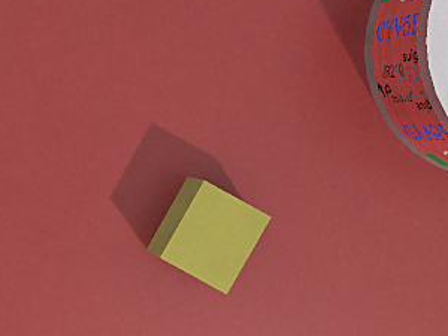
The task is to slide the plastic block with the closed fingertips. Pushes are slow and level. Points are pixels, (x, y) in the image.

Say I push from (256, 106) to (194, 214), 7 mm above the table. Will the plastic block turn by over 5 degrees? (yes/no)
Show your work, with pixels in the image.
In the image, it goes mostly down.
The center of mass is at (206, 233).
The push's line passes left of the center of mass.
Pushing down, left of the center of mass, turns it counterclockwise.
Answer: yes
